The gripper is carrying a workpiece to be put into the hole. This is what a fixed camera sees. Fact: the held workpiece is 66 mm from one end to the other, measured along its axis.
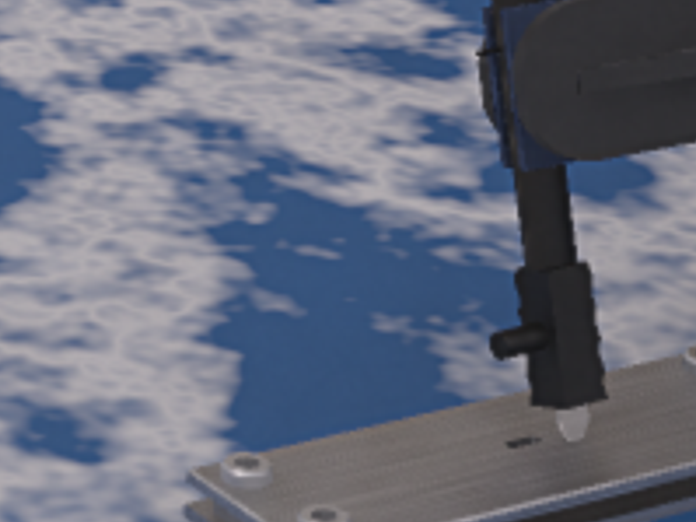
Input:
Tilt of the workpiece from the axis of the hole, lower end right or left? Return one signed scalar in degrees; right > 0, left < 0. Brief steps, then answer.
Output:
Lower end at (574, 439)
30 mm back along its center line: (545, 213)
If it were straight, that would be at (593, 228)
The difference has a component of 49.0 px left
At about 7.78 px/mm, that's 49.0 / 7.78 = 6.3 mm
Its upper end leans asin(6.3 / 30) = 12° that way, so its lower end points right
Answer: 12
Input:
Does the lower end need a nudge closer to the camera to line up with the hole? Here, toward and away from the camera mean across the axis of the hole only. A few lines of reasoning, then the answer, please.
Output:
Lower end at (574, 439), hole at (523, 441)
Gap along the axis ≈ 0.3 mm
Pushed straight in, it lands at (573, 441)
Its miss has a component of 6.3 px farther from the camera
Scale that way ≈ 3.24 px/mm
Offset = 6.3 / 3.24 = 1.9 mm
Answer: yes
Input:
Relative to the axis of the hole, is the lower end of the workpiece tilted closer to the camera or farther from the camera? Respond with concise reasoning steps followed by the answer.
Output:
If it were straight, the workpiece would be seen about 65° from end-on
It's seen about 78° from end-on
Its upper end leans 78 - 65 = 13° farther from the camera, so its lower end points closer to the camera
Answer: closer
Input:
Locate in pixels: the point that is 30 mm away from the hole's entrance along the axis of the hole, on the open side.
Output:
(541, 230)
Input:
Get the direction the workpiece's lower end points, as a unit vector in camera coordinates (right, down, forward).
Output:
[0.13, 0.99, 0.01]
